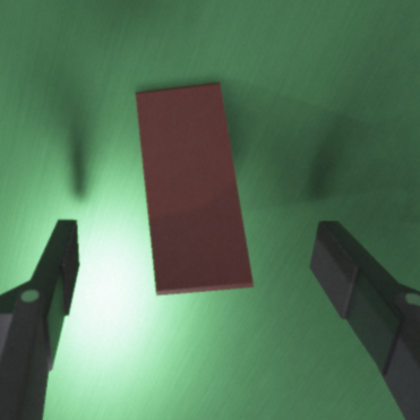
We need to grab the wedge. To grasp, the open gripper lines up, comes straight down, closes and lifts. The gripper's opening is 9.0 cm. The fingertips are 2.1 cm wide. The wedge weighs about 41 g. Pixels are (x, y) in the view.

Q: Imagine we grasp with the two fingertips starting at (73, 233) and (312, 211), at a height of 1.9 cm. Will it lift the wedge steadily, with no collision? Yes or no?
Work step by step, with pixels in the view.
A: Way in: clear.
The fingers overlap it by 2.8 cm from their tips.
Width at the pads: 3.1 cm
Once gripped, the pads press on it head-on.
Weight: about 41 g
Center of mass: (188, 193), 1.4 cm horizontally from the middle of where it's gripped
The pads can hold that.
Answer: Yes
